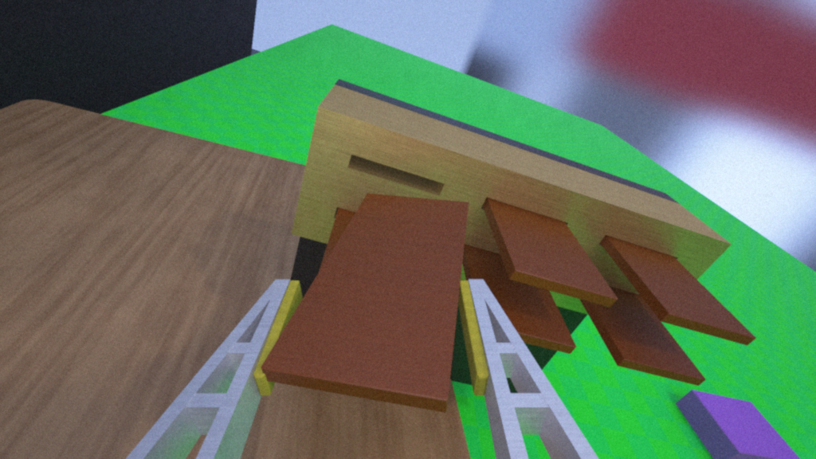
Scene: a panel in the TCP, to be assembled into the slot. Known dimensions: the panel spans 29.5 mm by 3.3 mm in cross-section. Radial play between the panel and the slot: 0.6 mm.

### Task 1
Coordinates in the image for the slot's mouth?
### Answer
[396, 175]

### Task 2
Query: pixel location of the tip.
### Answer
[416, 202]

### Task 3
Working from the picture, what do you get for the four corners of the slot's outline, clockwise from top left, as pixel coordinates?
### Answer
[351, 154], [444, 183], [439, 195], [347, 167]

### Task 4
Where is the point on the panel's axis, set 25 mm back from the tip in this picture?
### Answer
[399, 251]

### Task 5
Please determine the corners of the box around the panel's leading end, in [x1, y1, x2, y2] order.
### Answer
[367, 192, 468, 212]

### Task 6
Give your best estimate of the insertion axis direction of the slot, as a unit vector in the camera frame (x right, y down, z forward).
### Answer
[0.00, -0.54, 0.84]

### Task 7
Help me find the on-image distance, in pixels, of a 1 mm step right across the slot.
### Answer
3.2

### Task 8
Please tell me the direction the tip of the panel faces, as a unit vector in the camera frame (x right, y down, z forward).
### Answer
[0.19, -0.53, 0.83]

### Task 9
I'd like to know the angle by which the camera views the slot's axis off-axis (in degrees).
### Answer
24

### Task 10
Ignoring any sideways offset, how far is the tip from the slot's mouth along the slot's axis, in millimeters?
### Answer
13.4 mm

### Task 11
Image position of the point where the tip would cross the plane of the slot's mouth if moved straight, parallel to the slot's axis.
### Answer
[415, 182]

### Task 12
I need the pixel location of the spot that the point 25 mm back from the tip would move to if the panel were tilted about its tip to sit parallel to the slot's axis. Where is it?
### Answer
[419, 252]

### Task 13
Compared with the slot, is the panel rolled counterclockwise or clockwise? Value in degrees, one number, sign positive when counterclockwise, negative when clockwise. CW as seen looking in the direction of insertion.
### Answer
19

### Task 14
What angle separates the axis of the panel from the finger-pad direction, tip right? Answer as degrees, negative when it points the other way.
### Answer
11

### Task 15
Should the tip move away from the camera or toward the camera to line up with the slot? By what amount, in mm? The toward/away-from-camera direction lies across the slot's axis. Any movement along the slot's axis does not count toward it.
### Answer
2.5 mm toward

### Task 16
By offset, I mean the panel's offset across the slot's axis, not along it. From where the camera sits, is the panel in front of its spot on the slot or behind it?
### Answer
behind

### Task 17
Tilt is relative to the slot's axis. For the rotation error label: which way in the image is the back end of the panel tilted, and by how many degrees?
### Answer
Left, 11°

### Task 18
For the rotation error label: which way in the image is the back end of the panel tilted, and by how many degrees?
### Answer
Left, 11°
